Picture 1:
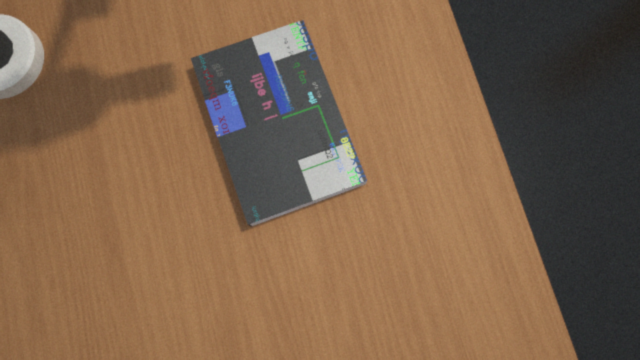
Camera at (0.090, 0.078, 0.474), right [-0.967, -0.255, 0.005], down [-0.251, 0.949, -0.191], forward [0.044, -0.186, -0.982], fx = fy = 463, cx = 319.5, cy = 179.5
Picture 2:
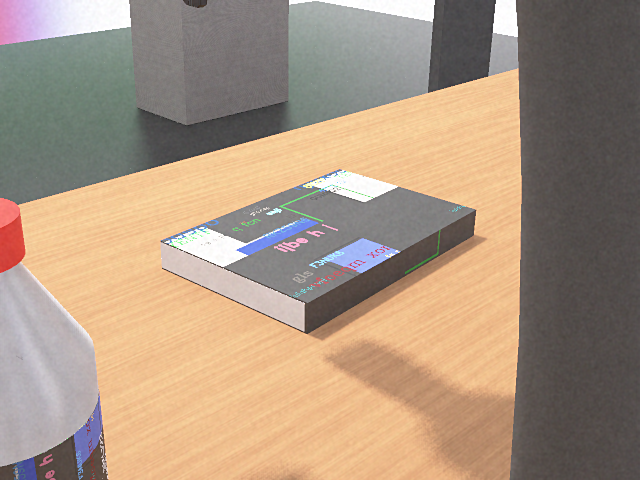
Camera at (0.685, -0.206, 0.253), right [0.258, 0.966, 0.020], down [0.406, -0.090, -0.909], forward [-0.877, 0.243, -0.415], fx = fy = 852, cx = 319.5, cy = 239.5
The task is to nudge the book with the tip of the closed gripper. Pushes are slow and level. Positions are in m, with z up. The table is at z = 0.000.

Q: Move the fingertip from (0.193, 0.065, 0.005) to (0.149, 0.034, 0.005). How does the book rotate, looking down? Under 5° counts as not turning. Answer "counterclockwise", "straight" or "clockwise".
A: counterclockwise
